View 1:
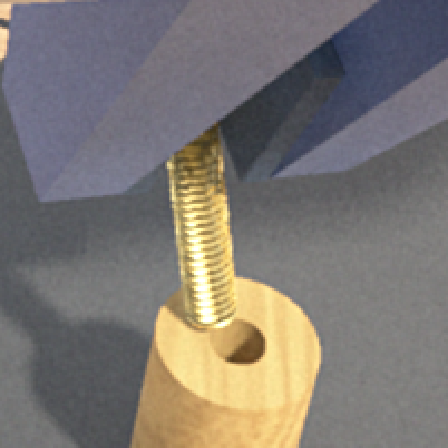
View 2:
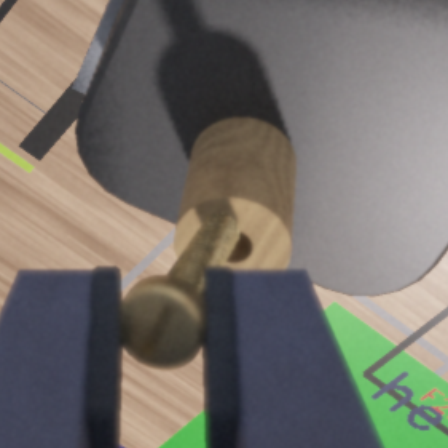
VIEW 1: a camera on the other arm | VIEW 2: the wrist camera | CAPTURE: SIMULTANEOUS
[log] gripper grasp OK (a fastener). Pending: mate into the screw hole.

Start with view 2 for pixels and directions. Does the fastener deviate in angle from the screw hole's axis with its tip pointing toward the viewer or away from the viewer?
Away
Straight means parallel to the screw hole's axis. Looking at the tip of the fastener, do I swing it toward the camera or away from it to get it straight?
Toward
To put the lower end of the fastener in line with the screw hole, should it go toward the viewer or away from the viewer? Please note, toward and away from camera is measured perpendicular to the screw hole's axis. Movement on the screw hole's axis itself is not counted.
Away
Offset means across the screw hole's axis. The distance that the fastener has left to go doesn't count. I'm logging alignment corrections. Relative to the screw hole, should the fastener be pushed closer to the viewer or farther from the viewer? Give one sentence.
It should be pushed farther from the viewer.
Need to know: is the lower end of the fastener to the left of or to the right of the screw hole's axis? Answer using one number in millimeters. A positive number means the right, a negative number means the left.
-1.4
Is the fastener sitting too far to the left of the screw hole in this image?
Yes
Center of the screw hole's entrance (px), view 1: (237, 341)
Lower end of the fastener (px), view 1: (211, 313)
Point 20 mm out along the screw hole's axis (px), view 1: (283, 150)
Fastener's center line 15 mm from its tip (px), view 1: (193, 144)
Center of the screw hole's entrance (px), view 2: (232, 246)
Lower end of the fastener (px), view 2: (221, 230)
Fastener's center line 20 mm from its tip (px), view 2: (170, 310)
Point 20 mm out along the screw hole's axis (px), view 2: (213, 382)
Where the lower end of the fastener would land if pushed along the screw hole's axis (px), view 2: (221, 226)
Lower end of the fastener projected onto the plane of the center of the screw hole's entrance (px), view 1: (210, 319)
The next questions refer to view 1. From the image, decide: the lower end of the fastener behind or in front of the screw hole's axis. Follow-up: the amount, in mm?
Behind, 1.3 mm
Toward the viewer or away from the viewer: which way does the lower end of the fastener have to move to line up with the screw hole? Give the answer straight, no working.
Toward
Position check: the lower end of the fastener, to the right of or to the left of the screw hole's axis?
Left
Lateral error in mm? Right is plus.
-2.3 mm
